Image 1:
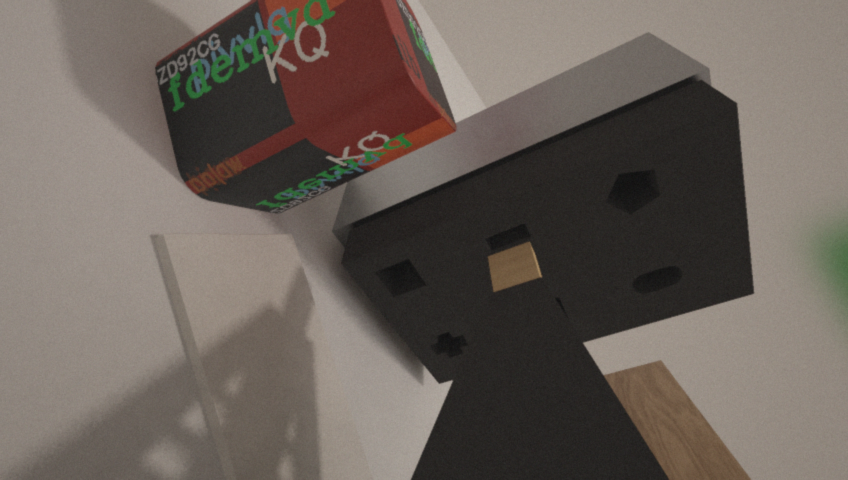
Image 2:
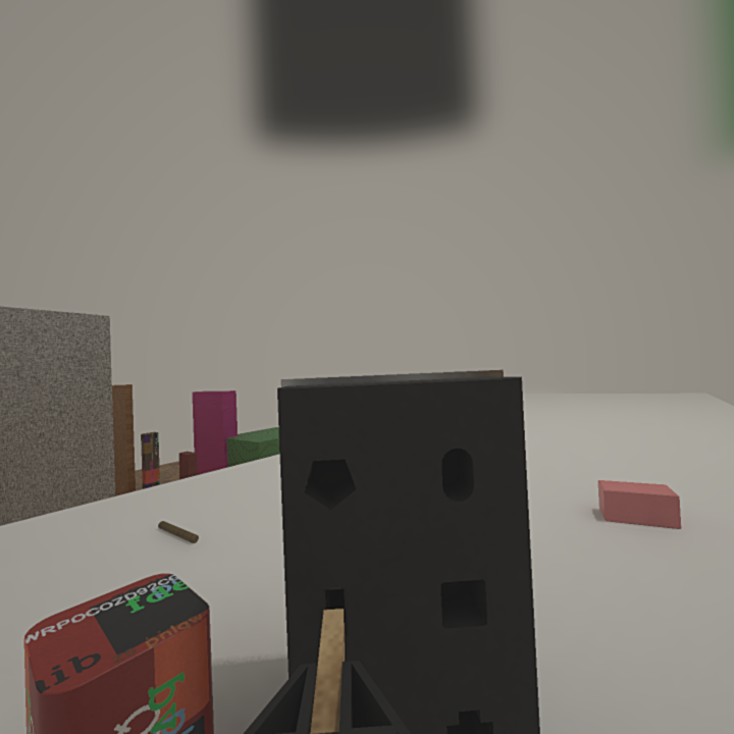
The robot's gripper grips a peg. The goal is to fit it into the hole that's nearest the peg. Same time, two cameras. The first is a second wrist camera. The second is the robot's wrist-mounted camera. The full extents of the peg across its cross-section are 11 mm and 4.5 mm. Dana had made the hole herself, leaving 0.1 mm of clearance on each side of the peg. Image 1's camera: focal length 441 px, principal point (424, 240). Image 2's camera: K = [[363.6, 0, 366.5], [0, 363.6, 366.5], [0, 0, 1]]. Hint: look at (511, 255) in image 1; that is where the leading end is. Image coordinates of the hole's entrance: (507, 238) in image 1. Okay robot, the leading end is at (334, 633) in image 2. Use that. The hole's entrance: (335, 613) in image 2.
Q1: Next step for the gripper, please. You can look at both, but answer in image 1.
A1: It's lined up and straight, so push it straight in.
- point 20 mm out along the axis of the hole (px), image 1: (519, 290)
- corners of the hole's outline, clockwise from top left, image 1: (484, 239), (525, 224), (531, 237), (491, 252)
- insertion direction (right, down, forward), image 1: [0.02, -0.61, 0.80]
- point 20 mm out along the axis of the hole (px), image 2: (331, 681)
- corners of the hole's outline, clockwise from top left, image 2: (324, 591), (343, 590), (345, 635), (326, 637)
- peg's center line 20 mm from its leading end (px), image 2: (329, 713)
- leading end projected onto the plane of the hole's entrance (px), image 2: (335, 613)
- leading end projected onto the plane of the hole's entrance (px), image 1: (507, 238)
